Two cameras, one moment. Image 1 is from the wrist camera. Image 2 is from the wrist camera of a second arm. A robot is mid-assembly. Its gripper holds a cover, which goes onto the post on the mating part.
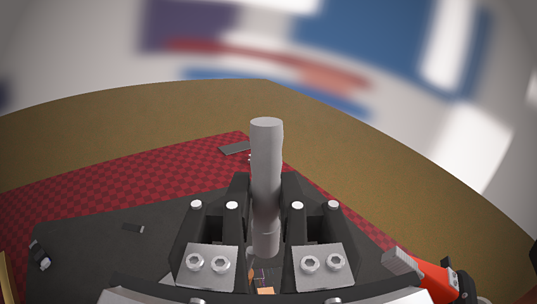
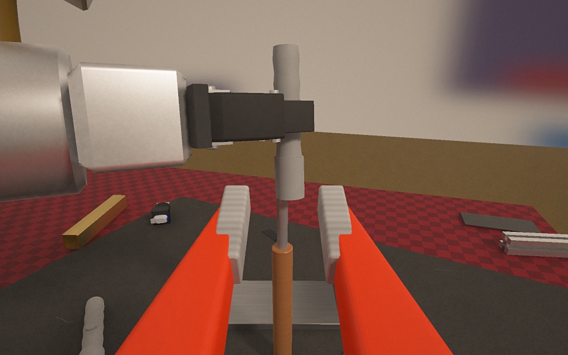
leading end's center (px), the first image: [265, 248]
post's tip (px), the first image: [251, 250]
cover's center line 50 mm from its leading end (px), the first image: [266, 188]
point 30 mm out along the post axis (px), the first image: [259, 222]
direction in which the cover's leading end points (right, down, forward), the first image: [-0.01, 0.90, 0.44]
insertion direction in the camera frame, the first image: [-0.20, 0.85, 0.49]
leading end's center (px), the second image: [290, 197]
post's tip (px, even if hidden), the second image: [282, 197]
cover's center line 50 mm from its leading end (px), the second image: [287, 112]
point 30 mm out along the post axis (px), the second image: [282, 151]
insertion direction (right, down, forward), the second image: [0.00, 0.93, 0.36]
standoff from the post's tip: 3.7 mm
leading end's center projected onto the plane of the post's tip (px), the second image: [290, 203]
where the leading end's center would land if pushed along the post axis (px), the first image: [264, 251]
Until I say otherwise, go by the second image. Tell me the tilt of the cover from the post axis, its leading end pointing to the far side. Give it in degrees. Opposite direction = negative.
-12
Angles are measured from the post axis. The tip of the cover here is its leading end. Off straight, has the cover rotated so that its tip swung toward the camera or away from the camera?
Toward the camera
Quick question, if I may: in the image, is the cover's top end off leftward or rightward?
It is off 2° leftward.
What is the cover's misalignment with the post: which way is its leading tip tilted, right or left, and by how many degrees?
Right, 2 degrees
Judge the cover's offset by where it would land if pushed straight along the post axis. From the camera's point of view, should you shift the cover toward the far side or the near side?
The far side
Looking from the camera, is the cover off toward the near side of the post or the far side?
Near side
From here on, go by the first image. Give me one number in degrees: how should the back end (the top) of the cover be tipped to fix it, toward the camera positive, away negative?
+2°
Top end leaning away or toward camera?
away
